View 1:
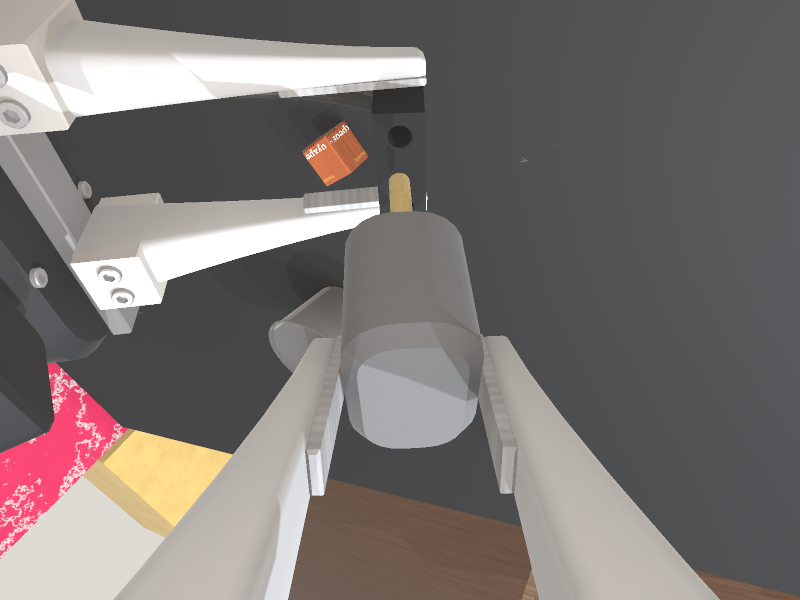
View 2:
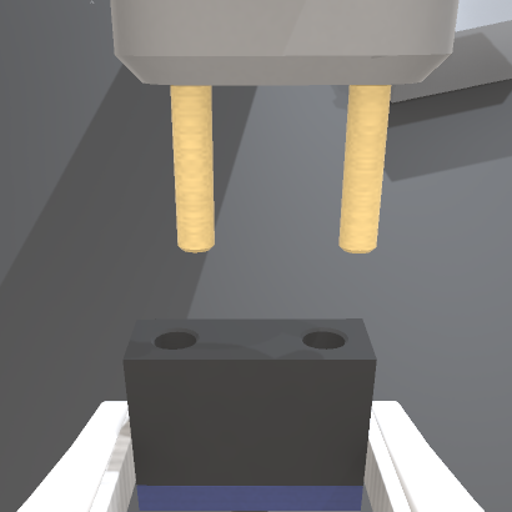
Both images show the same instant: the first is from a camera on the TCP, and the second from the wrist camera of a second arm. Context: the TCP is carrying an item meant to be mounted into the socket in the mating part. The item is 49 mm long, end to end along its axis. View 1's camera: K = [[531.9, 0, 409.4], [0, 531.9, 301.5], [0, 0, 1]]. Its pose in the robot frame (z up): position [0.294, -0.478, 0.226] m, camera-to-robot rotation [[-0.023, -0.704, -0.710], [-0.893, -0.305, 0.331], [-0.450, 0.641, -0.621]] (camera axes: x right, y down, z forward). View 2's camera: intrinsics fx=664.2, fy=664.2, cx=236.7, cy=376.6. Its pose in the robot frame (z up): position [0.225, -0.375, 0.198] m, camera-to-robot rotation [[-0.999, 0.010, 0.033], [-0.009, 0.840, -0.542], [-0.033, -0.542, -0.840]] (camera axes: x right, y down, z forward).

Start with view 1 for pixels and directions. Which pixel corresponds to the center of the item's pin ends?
x=400, y=216

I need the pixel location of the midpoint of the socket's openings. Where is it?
x=401, y=174

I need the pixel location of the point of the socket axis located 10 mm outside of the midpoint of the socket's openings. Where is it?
x=401, y=199

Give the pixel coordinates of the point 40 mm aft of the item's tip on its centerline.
x=410, y=358

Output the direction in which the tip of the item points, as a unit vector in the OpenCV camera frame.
[-0.06, -0.72, 0.69]

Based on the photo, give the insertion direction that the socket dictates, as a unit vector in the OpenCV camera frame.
[-0.01, -0.72, 0.69]

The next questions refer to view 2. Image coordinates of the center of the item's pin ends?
x=276, y=249

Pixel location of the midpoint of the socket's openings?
x=249, y=338

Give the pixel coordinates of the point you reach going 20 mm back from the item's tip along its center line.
x=280, y=61

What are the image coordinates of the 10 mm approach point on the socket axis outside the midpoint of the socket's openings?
x=249, y=263

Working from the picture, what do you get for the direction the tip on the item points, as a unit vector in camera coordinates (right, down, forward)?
[0.01, 0.89, 0.46]

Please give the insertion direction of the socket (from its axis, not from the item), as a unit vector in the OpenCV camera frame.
[0.01, 0.87, 0.50]

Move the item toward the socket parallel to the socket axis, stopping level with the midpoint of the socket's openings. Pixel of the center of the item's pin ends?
x=274, y=339

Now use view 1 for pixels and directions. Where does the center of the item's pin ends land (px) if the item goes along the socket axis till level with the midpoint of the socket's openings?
x=400, y=186

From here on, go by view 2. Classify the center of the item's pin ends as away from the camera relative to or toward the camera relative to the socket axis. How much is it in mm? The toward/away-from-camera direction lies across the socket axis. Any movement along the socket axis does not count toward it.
0 mm

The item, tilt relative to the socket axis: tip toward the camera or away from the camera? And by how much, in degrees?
Toward, 3 degrees

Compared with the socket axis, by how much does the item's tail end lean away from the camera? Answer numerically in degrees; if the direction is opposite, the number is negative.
3

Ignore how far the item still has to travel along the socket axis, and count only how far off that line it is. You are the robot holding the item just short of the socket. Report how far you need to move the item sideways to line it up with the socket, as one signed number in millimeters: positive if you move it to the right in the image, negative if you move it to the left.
-3 mm

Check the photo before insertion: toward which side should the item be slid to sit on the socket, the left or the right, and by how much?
The left, 3 mm

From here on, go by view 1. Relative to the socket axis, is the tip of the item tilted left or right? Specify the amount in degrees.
Left, 3 degrees

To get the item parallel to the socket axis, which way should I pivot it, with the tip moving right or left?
Right
